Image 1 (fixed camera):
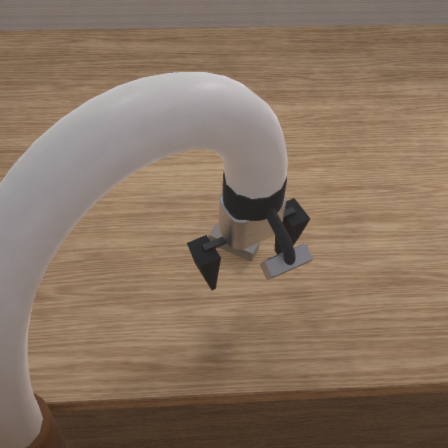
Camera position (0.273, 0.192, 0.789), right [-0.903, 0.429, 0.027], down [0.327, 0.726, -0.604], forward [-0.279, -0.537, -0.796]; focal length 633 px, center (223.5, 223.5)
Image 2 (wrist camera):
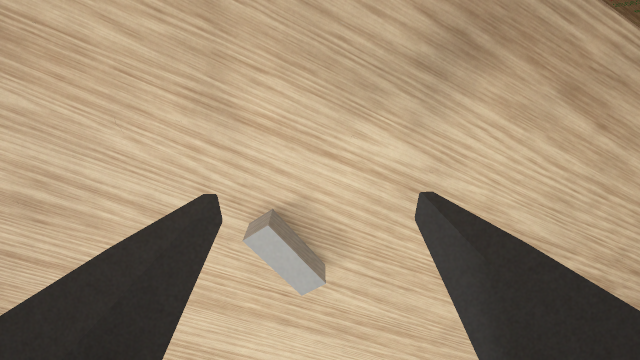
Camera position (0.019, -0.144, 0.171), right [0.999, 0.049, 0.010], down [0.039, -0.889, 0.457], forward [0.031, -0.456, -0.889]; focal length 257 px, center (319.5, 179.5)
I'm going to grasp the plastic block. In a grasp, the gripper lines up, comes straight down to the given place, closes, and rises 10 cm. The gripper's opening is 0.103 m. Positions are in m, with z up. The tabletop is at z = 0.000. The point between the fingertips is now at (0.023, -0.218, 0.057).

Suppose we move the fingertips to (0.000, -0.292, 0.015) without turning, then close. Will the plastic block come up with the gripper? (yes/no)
yes

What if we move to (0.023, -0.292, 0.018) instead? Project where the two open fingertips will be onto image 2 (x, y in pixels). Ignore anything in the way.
(248, 258) and (378, 256)

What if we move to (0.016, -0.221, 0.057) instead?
(207, 211) and (402, 209)

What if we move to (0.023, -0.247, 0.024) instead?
(241, 216) and (390, 215)

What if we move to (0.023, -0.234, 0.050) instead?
(226, 224) and (405, 222)

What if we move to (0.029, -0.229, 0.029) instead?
(245, 198) and (406, 196)

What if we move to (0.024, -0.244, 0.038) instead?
(236, 225) and (398, 223)

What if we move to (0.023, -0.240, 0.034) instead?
(236, 215) and (396, 213)
